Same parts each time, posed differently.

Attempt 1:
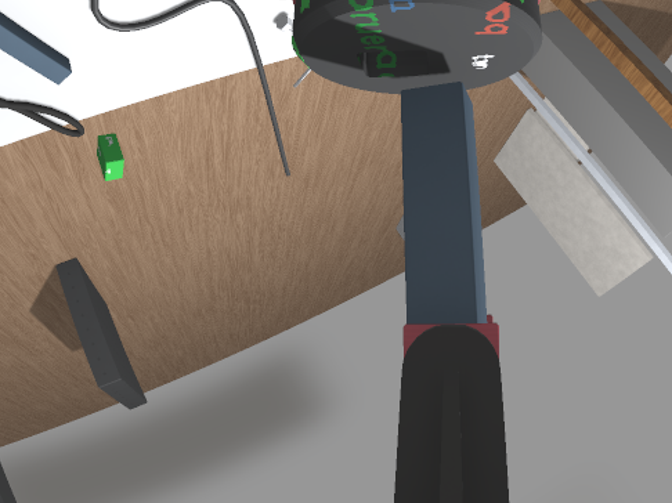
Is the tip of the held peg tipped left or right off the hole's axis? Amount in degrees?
left, 1°
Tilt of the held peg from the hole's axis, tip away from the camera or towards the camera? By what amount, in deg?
away, 6°
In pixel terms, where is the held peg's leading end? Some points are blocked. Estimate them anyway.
(437, 98)
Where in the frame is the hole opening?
(394, 64)
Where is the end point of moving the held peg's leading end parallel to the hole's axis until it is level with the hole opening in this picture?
(437, 70)

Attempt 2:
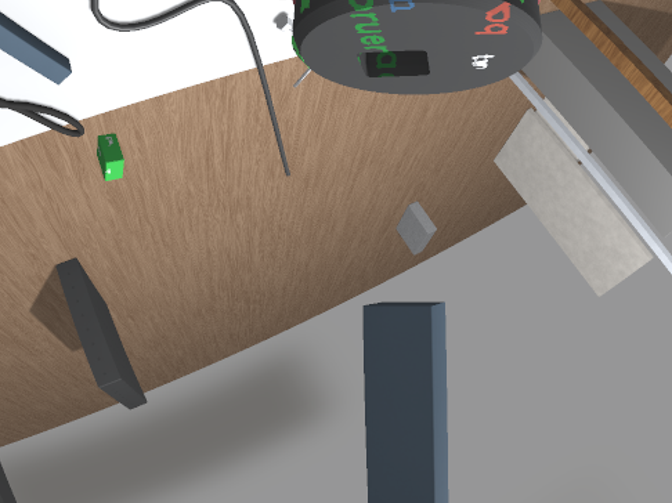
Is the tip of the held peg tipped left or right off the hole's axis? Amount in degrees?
left, 1°
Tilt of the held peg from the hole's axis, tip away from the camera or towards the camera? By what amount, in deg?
0°
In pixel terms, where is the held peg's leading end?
(405, 304)
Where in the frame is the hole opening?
(394, 64)
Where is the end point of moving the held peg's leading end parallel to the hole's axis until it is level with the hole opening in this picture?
(404, 63)

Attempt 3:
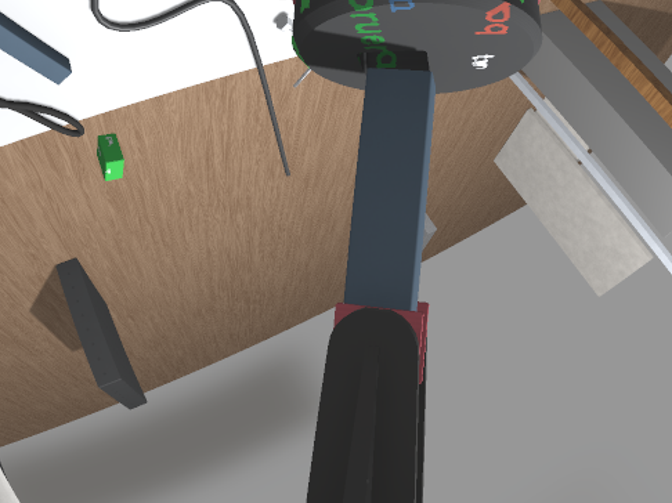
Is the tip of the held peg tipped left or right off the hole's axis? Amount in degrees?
right, 5°
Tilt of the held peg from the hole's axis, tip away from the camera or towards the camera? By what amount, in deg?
towards, 4°
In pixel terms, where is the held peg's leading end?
(402, 79)
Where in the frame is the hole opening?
(394, 64)
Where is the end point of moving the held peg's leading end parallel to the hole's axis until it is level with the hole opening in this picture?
(402, 64)

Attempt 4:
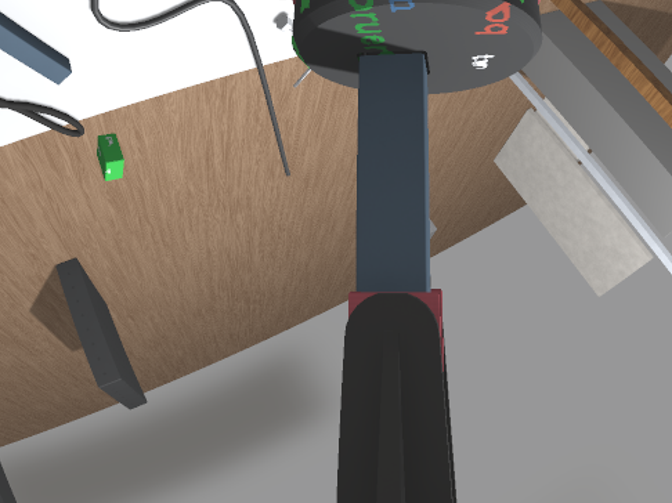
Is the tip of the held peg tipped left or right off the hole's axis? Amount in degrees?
0°
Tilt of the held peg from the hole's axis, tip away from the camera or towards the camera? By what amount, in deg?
0°
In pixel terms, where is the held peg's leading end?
(394, 66)
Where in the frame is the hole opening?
(394, 64)
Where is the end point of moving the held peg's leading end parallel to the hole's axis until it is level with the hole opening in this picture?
(394, 64)

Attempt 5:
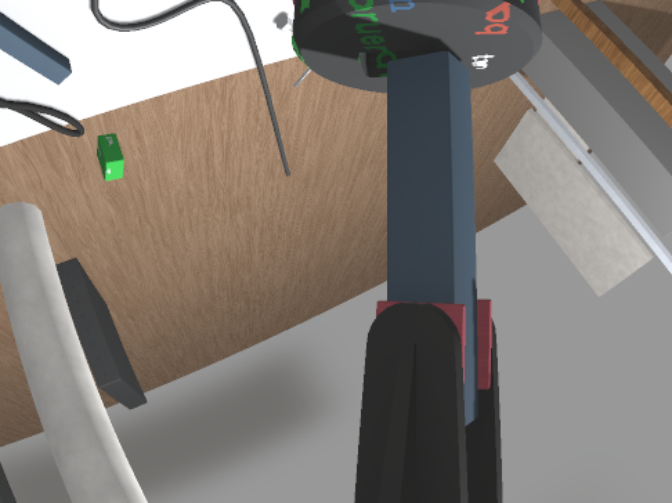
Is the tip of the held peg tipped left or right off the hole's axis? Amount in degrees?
0°
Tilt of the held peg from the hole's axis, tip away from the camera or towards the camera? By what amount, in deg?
0°
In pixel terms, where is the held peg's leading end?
(429, 67)
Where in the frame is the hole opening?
(394, 64)
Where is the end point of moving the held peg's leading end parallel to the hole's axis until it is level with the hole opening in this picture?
(429, 57)

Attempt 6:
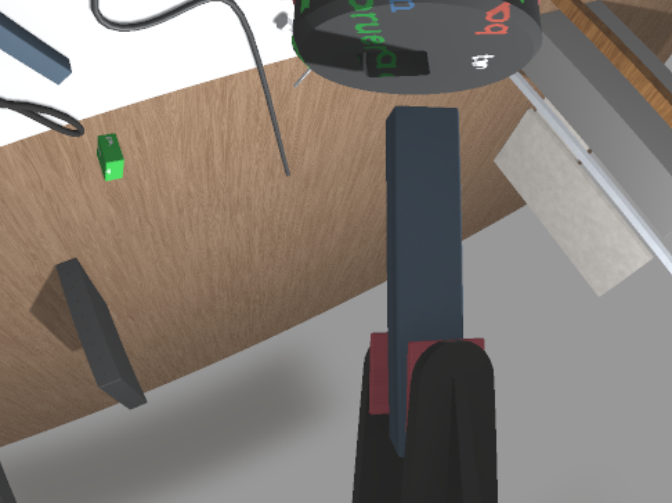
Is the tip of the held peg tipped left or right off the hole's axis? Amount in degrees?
0°
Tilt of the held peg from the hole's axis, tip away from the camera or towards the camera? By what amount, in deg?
towards, 3°
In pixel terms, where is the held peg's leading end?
(420, 114)
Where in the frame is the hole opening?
(394, 64)
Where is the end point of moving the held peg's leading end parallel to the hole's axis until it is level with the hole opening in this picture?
(420, 69)

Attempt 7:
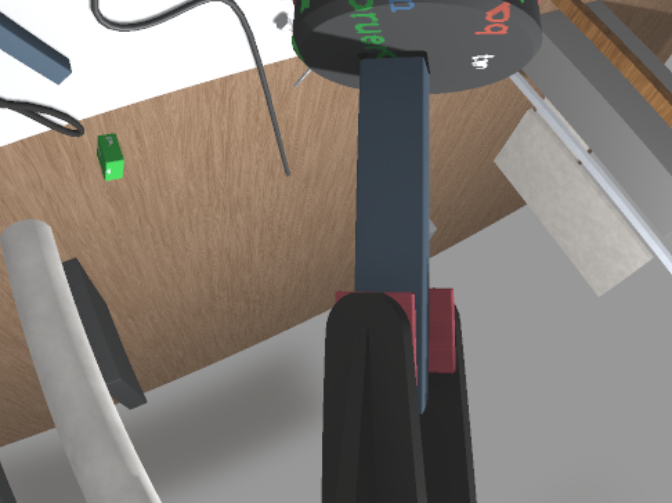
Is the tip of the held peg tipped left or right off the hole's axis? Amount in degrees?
right, 1°
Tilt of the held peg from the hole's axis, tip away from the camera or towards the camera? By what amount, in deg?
towards, 2°
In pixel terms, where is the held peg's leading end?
(396, 68)
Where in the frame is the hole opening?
(394, 64)
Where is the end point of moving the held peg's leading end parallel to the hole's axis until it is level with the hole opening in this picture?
(396, 66)
